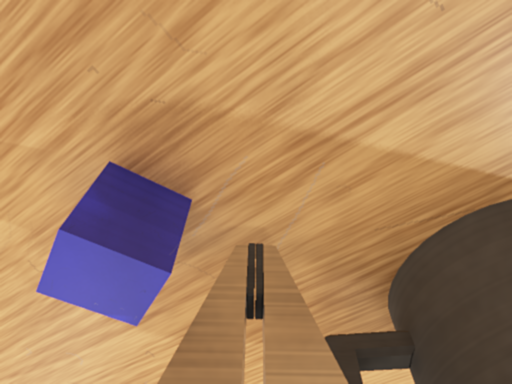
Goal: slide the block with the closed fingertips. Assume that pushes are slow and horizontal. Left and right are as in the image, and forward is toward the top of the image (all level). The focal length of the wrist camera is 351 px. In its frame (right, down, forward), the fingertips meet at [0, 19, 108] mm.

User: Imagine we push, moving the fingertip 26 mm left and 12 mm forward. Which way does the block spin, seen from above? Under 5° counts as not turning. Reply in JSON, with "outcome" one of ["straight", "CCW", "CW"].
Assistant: {"outcome": "CCW"}

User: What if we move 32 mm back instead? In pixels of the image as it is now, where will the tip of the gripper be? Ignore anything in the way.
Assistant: [255, 320]

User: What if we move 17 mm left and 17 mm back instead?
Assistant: [204, 291]

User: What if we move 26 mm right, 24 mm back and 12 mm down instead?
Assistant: [326, 280]

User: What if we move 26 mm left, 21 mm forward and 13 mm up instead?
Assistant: [146, 228]
